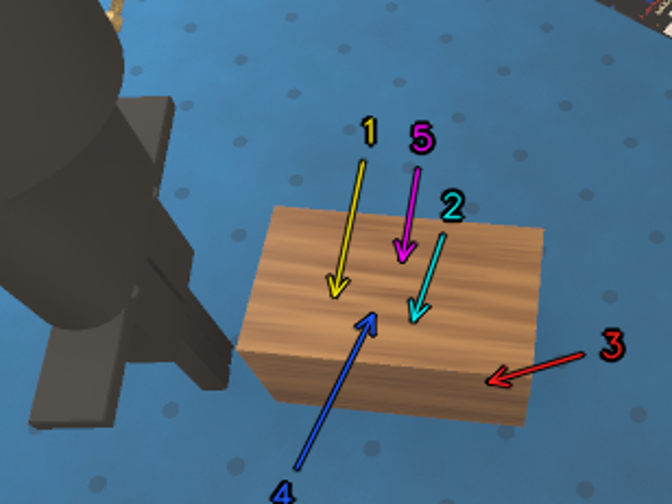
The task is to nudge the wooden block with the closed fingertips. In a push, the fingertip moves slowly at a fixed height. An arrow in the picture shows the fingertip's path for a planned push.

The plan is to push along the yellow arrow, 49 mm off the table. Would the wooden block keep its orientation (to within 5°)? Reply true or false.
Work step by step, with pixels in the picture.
The push goes from [363, 161] to [334, 295].
In the picture, it goes mostly down.
The center of mass is at [403, 320]. Projected to the push's height, it's at [397, 296].
The push's line passes left of the center of mass.
Pushing down, left of the center of mass, turns it counterclockwise.
Answer: false
